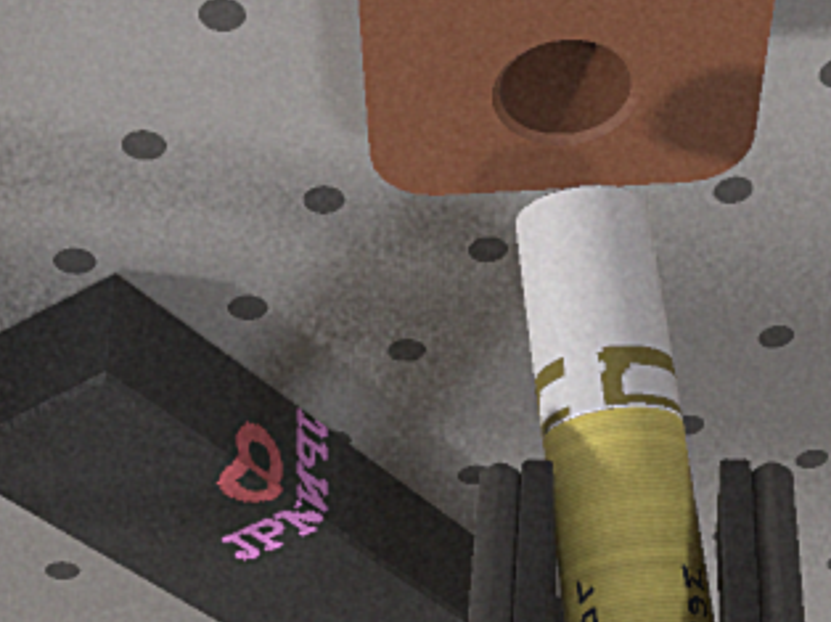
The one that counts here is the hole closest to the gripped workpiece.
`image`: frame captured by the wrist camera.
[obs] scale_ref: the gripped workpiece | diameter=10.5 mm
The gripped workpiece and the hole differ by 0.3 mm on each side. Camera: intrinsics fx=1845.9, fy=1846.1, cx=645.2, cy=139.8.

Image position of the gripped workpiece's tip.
(581, 212)
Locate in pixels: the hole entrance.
(566, 93)
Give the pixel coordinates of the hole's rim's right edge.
(632, 85)
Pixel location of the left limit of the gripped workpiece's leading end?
(517, 221)
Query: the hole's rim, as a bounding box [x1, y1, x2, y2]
[500, 45, 631, 139]
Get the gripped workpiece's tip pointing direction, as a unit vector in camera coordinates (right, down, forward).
[-0.14, -0.87, 0.47]
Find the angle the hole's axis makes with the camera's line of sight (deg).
45.1°
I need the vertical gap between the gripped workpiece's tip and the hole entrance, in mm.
12.5 mm
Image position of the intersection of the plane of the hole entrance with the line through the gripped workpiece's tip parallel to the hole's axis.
(566, 101)
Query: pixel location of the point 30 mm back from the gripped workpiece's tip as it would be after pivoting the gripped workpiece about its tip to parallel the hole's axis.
(624, 544)
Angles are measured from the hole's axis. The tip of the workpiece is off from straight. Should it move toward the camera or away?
away
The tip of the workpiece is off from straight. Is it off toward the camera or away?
toward
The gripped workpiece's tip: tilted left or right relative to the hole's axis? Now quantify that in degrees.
left, 0.6°
